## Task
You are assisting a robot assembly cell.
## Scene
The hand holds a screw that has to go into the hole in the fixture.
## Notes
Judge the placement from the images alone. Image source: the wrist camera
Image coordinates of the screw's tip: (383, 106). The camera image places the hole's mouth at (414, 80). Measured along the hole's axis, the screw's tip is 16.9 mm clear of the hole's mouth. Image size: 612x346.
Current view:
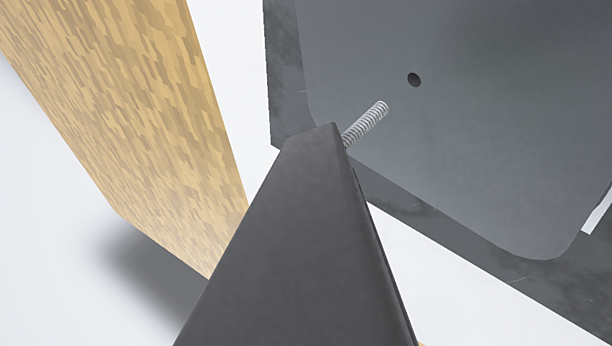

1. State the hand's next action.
Swing the screw's back end 4 degrees toward the top of the picture and 4 degrees to the near side, pivoting on its tip. Move the screw 0.7 mm toward the top of the picture. Then slide it straight in.
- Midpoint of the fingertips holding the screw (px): (323, 159)
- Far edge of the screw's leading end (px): (379, 109)
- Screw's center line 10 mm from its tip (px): (362, 125)
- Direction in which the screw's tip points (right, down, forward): [0.69, -0.64, 0.35]
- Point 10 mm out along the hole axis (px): (395, 94)
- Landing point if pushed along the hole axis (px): (415, 81)
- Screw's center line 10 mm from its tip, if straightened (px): (362, 123)
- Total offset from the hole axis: 0.8 mm
